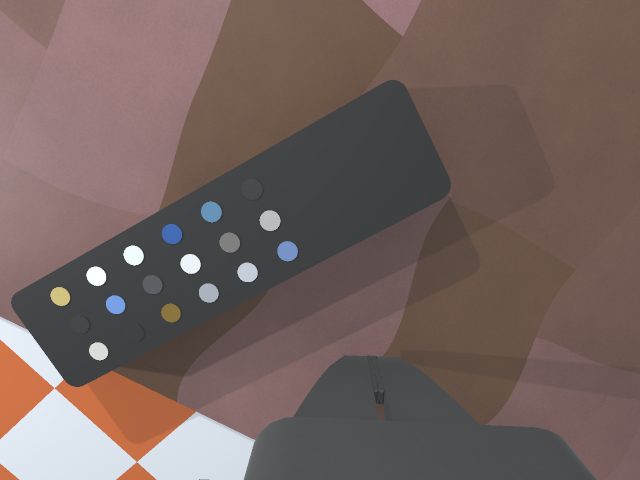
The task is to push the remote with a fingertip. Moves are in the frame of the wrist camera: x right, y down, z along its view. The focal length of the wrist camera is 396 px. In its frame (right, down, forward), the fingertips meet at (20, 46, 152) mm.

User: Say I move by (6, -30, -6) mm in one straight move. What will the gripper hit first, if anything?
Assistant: Nothing

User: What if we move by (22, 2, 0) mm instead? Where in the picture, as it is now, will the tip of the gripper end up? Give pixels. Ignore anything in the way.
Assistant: (429, 366)

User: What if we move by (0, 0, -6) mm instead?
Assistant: (373, 365)

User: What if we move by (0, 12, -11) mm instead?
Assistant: (375, 404)
